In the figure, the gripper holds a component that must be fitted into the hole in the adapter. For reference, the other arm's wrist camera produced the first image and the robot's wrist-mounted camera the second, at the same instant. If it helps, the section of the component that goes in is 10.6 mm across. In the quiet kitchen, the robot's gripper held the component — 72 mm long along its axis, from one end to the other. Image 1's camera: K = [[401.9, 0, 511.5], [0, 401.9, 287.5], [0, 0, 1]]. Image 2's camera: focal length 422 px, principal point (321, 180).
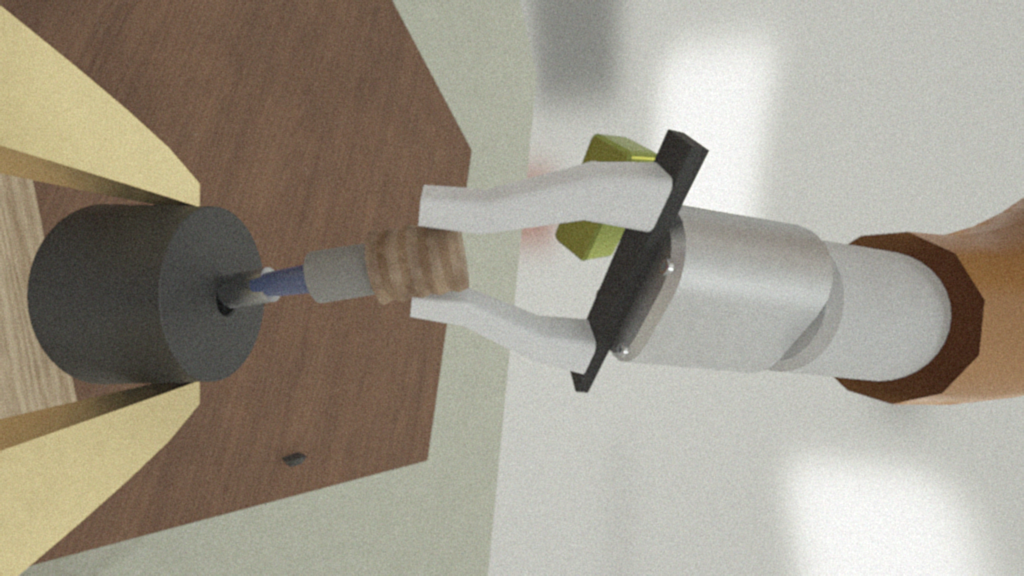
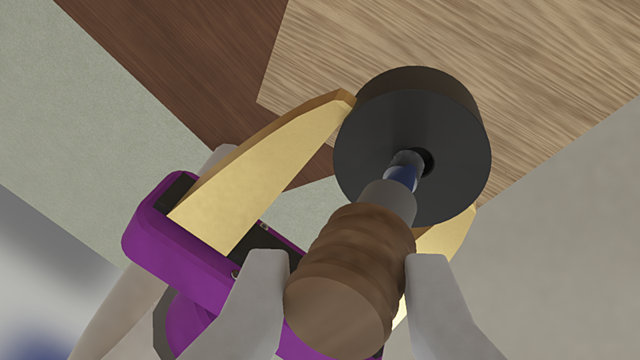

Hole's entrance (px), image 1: (227, 298)
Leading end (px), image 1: (228, 291)
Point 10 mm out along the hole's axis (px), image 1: (262, 297)
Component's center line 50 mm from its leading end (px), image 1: (392, 265)
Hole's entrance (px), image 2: (416, 163)
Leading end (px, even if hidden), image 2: (408, 164)
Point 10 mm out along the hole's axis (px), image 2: (416, 177)
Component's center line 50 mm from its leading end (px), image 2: (364, 253)
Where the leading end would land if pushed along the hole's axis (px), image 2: (408, 162)
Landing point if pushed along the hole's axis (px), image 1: (224, 291)

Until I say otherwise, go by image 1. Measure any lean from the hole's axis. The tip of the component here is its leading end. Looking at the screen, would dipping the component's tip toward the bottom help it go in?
No

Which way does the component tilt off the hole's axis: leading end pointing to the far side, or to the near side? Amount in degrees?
Far side, 6°

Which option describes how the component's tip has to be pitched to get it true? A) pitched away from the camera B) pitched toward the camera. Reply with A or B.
B

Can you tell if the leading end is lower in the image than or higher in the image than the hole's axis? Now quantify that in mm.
Higher, 2.1 mm

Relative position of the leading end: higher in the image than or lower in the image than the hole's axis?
Higher

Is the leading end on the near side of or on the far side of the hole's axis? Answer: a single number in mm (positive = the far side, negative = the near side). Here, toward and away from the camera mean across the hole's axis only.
-1.6

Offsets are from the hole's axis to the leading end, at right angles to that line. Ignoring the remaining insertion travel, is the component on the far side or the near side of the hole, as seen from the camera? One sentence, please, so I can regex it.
It is on the near side.

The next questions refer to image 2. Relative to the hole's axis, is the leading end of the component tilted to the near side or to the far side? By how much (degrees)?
Far side, 2°

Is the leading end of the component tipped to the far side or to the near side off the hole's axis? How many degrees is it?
Far side, 2°

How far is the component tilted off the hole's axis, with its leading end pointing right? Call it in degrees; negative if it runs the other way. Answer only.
10

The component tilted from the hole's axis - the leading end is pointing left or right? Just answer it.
Right
